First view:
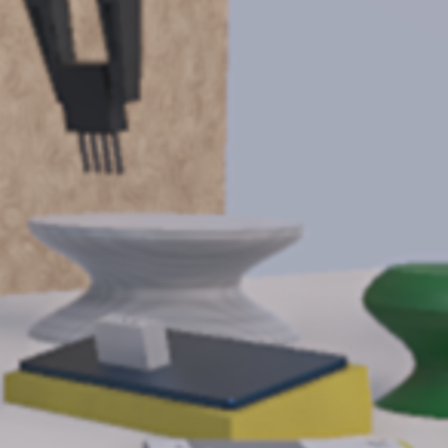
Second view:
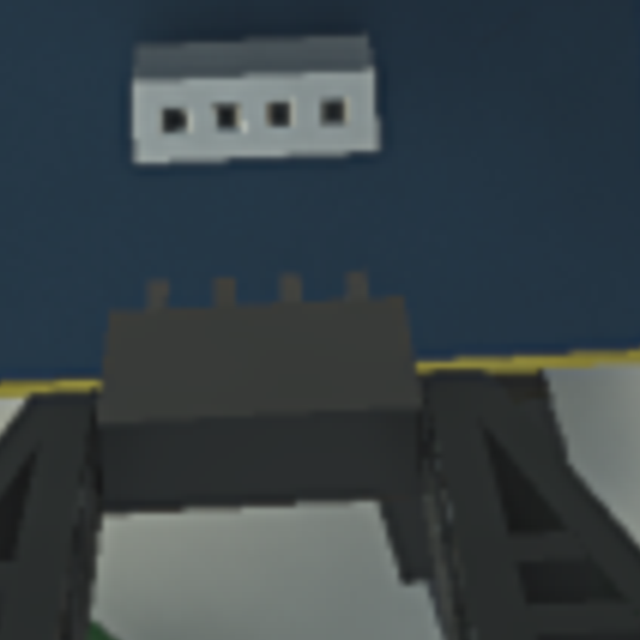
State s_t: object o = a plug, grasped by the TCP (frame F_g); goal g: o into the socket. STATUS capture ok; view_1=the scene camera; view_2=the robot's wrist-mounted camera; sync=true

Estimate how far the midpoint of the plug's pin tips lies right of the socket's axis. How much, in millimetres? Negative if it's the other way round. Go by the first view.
0.0

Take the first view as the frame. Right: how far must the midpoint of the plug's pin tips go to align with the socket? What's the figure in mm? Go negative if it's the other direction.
0.0
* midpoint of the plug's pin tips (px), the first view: [104, 173]
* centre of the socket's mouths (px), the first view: [127, 320]
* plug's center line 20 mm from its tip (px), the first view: [92, 100]
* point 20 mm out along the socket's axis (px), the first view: [116, 251]
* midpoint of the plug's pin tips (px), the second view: [257, 285]
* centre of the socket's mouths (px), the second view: [254, 116]
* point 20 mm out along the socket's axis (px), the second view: [255, 188]
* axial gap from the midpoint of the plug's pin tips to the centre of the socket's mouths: 42.0 mm
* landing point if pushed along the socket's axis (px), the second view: [254, 116]
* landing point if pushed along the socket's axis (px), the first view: [127, 320]
